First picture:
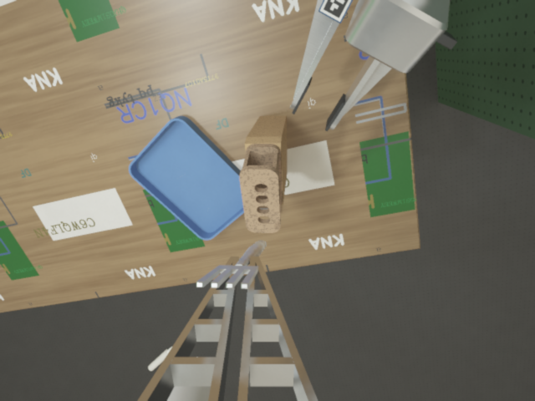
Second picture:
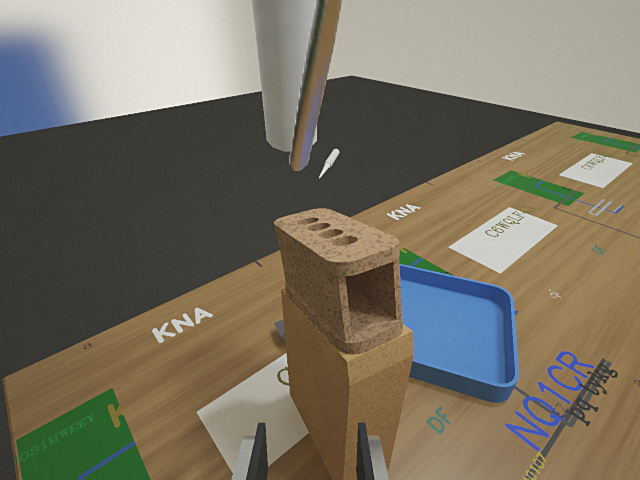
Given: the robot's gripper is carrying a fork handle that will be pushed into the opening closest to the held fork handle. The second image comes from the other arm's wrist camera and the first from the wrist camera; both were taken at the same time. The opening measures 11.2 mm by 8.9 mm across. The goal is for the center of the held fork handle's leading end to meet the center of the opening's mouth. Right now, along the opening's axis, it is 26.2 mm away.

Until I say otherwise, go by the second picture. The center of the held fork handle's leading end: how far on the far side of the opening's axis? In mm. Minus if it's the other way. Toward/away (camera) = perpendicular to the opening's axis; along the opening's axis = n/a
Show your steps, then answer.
The second picture: leading end at (297, 167), opening at (308, 221)
The first picture: leading end at (261, 244), opening at (264, 219)
Let g be the gap along the axis, d the offset away from the second picture's camera, and s the offset to the right in the second picture
s ≈ -1.4 mm
In the second picture it looks 25.9 mm out along the axis: 0.95 g + 0.31 d = 25.9
In the first picture it looks 20.6 mm out along the axis: 0.69 g + 0.71 d - 0.16 s = 20.6
Solving: g = 26.2 mm, d = 3.2 mm
Answer: 3.2
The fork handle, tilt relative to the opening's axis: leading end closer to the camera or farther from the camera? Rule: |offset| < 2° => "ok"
farther
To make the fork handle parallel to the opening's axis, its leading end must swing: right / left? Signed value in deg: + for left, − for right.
-13
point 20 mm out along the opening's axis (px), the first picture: (261, 235)
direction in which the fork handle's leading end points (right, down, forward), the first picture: [0.07, 0.04, 1.00]
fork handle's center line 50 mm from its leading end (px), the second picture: (315, 74)
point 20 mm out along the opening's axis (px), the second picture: (302, 181)
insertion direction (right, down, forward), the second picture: [0.12, 0.93, 0.36]
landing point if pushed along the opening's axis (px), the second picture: (304, 219)
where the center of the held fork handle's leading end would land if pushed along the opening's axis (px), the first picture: (264, 222)
